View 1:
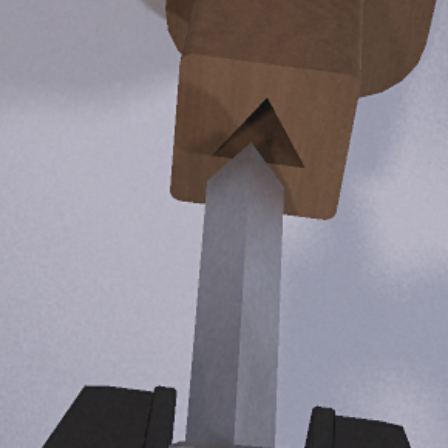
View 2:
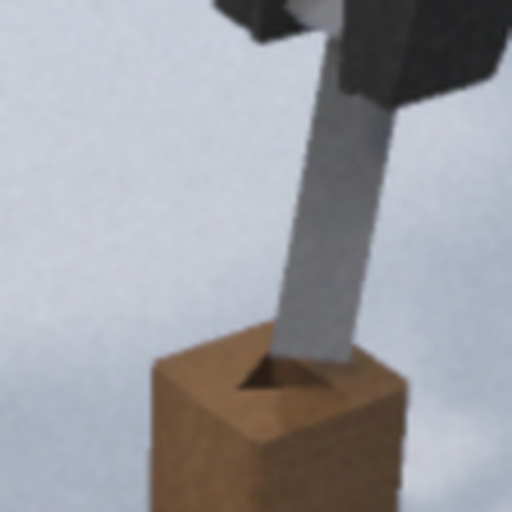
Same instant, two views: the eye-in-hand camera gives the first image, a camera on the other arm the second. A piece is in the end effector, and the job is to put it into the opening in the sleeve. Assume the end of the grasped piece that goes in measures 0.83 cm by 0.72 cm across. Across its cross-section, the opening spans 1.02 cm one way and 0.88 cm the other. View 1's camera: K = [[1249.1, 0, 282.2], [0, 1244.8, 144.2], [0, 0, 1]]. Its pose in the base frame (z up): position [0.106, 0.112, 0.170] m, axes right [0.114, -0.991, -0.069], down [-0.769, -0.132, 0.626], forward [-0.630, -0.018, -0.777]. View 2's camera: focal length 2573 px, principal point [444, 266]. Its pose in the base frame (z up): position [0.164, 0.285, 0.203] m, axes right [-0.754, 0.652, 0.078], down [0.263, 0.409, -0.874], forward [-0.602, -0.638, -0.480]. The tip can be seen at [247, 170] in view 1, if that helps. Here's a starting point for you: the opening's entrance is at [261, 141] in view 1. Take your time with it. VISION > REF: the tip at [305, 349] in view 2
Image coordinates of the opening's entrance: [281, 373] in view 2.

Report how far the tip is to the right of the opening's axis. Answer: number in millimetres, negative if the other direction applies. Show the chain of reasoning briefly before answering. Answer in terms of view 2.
Tip at [305, 349], opening at [281, 373]
Gap along the axis ≈ 2.7 mm
Pushed straight in, it lands at [303, 371]
Its miss has a component of 22.4 px to the right
Scale that way ≈ 9.86 px/mm
Offset = 22.4 / 9.86 = 2.3 mm
So: +2.3
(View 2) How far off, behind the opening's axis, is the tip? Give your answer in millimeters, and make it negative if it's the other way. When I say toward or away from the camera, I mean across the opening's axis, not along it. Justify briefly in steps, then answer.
View 2: tip at [305, 349], opening at [281, 373]
View 1: tip at [247, 170], opening at [261, 141]
Let g be the gap along the axis, d the offset away from view 2's camera, and s the offset to the right in view 2
s ≈ 2.3 mm
In view 2 it looks 2.5 mm out along the axis: 0.85 g + 0.52 d = 2.5
In view 1 it looks -1.0 mm across the axis (right is positive): 0.77 d - 0.64 s = -1.0
Solving: g = 2.6 mm, d = 0.6 mm
So: +0.6
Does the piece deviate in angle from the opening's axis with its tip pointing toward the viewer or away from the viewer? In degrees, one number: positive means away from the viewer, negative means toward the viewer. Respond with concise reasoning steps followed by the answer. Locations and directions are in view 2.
If it were straight, the piece would be seen about 59° from end-on
It's seen about 70° from end-on
Its tail end leans 70 - 59 = 11° away from the viewer, so its tip points toward the viewer
So: -11
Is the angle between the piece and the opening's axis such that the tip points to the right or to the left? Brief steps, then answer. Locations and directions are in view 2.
Tip at [305, 349]
20 mm back along its center line: [339, 164]
If it were straight, that would be at [316, 175]
The difference has a component of 23.3 px to the right
At about 10.2 px/mm, that's 23.3 / 10.2 = 2.3 mm
Its tail end leans asin(2.3 / 20) = 7° that way, so its tip points to the left
So: left
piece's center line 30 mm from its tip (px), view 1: [232, 430]
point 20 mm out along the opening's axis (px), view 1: [243, 273]
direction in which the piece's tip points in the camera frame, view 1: [0.03, -0.77, 0.63]
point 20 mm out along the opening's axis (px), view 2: [291, 200]
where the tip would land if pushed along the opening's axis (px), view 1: [249, 154]
